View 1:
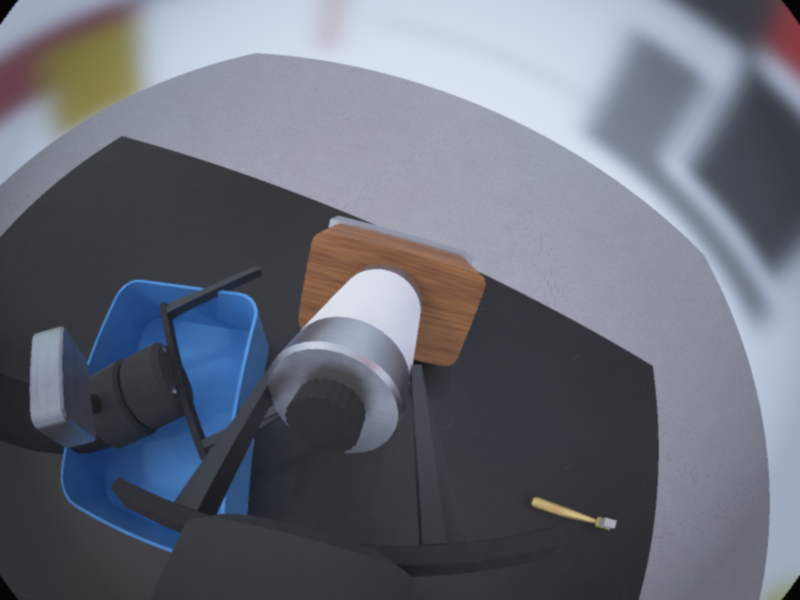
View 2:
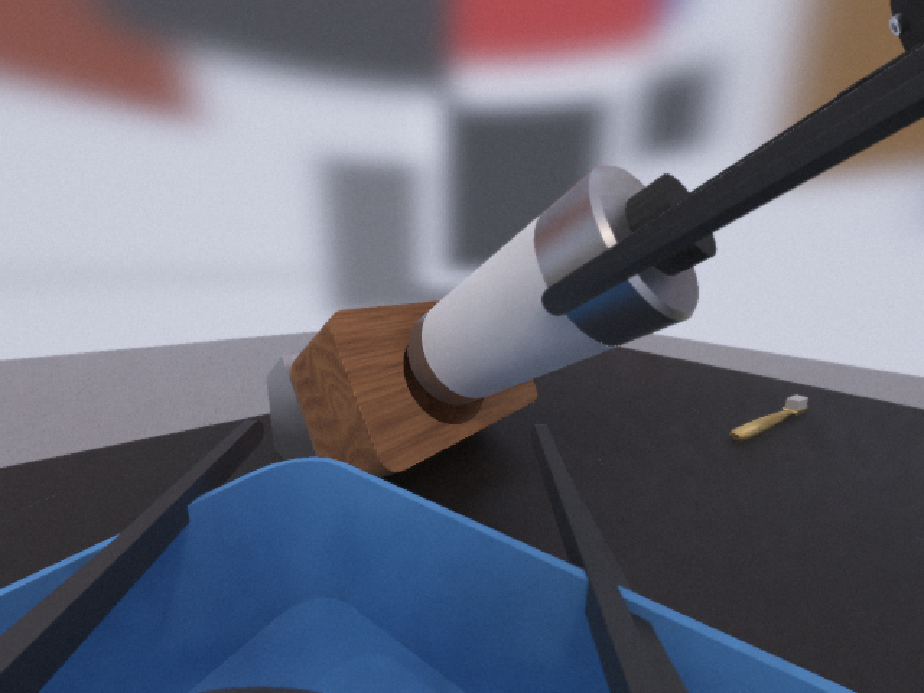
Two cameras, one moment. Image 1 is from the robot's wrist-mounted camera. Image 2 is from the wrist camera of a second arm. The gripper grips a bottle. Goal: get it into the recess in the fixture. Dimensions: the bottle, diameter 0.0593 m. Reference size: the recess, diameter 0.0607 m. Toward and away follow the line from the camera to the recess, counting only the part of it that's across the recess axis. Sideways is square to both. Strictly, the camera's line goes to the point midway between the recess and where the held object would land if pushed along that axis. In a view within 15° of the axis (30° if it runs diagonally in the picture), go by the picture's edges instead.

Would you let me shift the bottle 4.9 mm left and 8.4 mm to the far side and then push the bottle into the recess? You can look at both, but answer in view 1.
No. Swing the bottle's back end 7.0 degrees right, pivoting on its leading end. Then make that move, and guide it straight in.
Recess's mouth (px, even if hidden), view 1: (375, 307)
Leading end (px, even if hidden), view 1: (383, 300)
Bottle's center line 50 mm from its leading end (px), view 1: (369, 328)
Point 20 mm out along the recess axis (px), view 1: (373, 317)
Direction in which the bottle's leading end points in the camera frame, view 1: [0.12, -0.34, 0.93]
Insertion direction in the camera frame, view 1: [0.00, -0.34, 0.94]
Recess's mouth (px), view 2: (447, 374)
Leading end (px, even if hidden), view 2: (450, 357)
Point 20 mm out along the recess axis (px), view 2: (468, 362)
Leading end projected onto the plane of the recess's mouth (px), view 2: (446, 359)
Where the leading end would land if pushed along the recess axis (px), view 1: (383, 298)

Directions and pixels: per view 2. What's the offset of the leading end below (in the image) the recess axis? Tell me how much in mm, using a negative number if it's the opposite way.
-7.9
